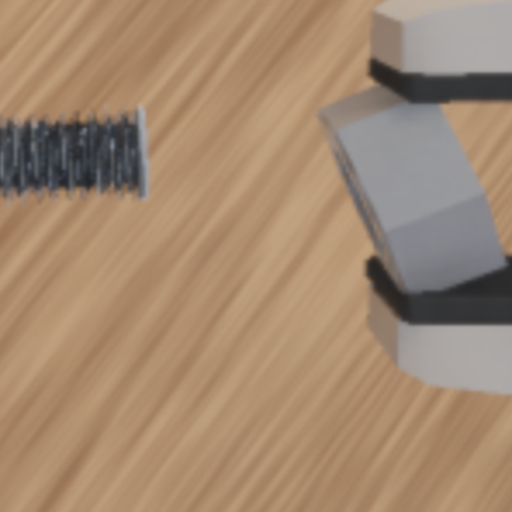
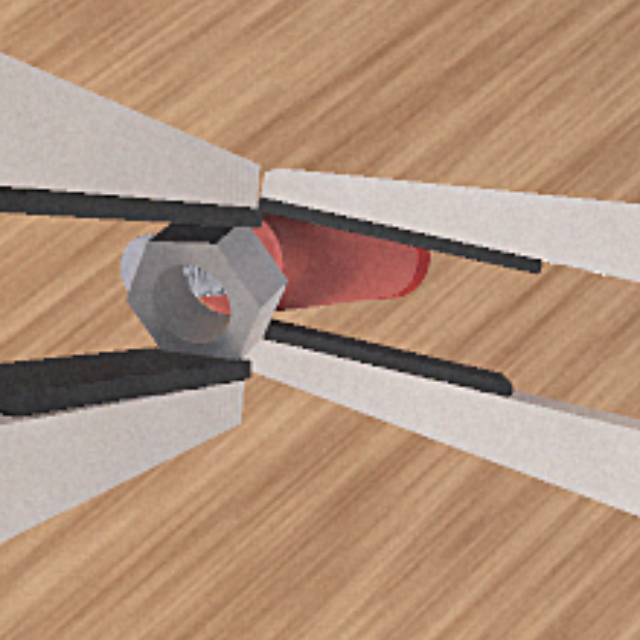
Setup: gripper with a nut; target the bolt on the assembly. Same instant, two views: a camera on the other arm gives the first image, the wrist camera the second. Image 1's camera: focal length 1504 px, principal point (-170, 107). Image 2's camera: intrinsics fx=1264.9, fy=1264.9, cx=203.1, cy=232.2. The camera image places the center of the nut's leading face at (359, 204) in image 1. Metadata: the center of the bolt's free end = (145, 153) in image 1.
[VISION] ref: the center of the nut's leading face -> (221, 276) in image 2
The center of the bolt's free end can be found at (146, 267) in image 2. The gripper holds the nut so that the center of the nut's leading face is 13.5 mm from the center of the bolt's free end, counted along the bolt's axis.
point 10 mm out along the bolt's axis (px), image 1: (272, 148)
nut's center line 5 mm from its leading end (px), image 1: (430, 176)
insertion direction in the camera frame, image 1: [-0.99, 0.04, 0.15]
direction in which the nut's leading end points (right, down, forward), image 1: [-0.89, 0.40, 0.22]
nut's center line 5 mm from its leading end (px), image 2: (199, 296)
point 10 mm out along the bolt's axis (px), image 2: (99, 269)
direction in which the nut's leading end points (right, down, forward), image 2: [0.45, -0.37, 0.82]
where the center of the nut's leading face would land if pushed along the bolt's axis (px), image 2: (279, 272)
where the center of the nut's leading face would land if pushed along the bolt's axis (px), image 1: (159, 209)

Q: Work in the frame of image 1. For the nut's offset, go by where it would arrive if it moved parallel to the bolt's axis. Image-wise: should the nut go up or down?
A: Up

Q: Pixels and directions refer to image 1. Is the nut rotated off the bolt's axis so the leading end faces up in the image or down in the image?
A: down

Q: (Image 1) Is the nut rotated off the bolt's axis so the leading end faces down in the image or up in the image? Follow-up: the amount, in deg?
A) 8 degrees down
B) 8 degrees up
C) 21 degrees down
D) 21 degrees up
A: C

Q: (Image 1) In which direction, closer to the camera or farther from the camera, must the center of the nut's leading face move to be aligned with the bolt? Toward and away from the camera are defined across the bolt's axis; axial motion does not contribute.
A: farther

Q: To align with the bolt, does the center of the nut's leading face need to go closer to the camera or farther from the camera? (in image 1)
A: farther

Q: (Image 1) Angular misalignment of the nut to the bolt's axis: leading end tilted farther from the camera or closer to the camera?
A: farther

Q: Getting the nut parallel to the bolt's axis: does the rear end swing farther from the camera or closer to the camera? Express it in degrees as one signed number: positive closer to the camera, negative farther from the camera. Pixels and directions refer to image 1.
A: -6
